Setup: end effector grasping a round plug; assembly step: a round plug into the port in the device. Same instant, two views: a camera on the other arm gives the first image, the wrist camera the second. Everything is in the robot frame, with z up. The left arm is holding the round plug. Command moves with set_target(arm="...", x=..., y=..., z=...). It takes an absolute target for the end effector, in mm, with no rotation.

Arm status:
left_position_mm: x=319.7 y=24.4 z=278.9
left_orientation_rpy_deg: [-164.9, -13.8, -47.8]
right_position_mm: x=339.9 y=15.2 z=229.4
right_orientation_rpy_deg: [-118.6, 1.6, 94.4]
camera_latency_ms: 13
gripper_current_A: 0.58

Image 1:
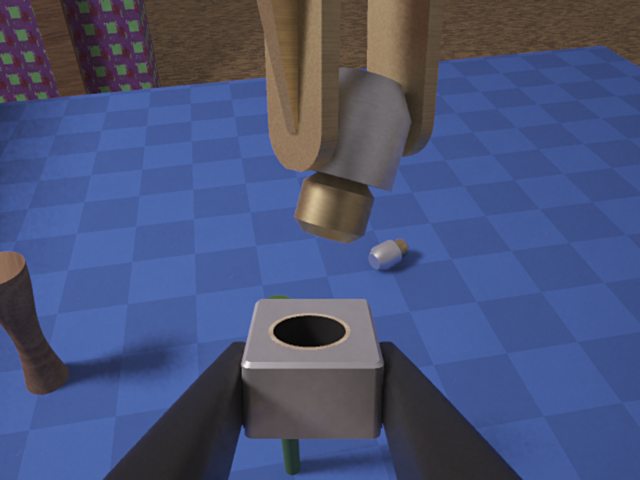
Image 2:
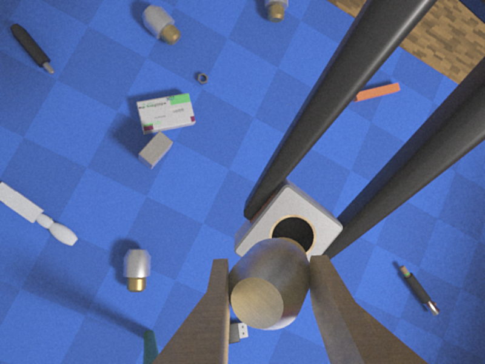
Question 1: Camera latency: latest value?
13 ms
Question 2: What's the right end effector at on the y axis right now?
15.2 mm
